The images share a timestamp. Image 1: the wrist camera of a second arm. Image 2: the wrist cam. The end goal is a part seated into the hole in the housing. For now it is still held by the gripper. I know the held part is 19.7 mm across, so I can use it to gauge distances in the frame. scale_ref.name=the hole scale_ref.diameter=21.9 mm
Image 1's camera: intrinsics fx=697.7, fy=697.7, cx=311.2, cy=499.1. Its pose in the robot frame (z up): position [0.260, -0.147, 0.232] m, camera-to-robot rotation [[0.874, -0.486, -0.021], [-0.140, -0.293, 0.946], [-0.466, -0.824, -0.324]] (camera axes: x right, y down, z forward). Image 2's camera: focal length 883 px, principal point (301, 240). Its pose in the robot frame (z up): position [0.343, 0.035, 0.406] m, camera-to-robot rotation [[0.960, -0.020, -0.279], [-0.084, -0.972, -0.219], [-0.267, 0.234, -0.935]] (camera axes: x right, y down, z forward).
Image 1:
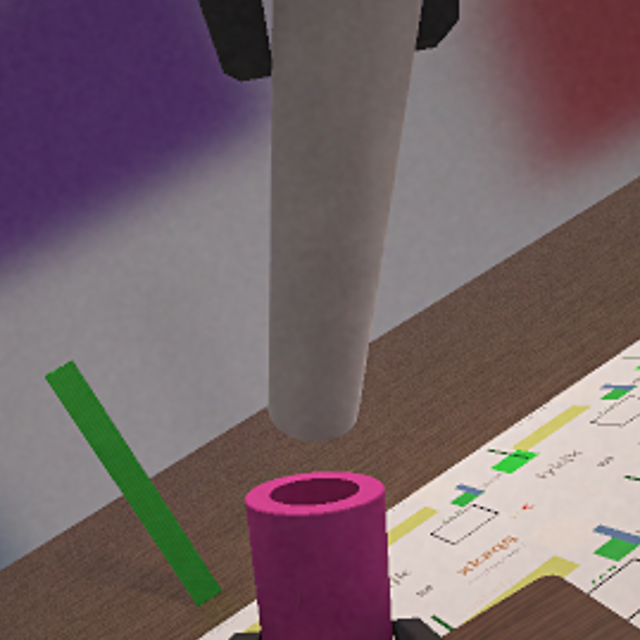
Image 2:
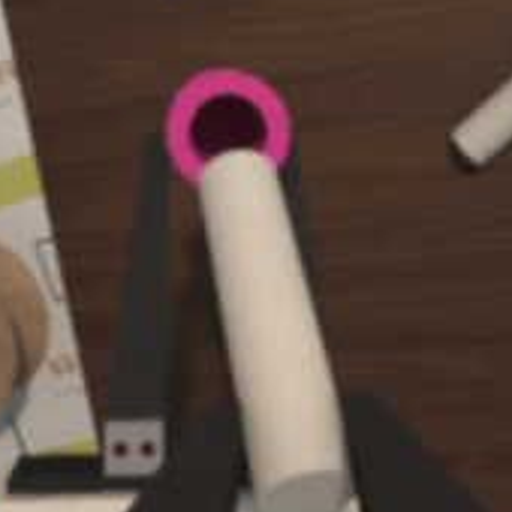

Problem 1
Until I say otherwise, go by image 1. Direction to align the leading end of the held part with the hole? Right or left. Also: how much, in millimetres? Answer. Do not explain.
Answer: left, 1 mm
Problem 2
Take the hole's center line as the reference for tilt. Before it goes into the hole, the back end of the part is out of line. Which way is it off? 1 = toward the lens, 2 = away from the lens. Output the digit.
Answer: 1
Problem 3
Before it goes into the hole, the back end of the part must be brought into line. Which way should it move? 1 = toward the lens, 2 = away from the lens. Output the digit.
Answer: 2
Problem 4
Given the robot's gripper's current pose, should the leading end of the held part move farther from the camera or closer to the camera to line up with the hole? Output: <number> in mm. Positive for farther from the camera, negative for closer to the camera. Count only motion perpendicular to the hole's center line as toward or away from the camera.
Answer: +9
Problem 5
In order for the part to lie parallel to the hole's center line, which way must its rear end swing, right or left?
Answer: left
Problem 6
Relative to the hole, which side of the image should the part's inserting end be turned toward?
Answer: Right
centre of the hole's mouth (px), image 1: (314, 490)
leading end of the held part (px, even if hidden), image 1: (313, 411)
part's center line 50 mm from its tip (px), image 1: (331, 193)
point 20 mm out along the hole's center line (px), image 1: (307, 408)
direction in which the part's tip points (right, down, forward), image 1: [-0.06, 0.61, 0.79]
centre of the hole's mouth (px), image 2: (228, 133)
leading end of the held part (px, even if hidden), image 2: (237, 177)
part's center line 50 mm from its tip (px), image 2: (272, 335)
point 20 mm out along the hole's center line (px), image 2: (232, 140)
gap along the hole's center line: 21 mm
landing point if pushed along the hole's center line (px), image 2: (232, 167)
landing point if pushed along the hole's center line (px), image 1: (320, 502)
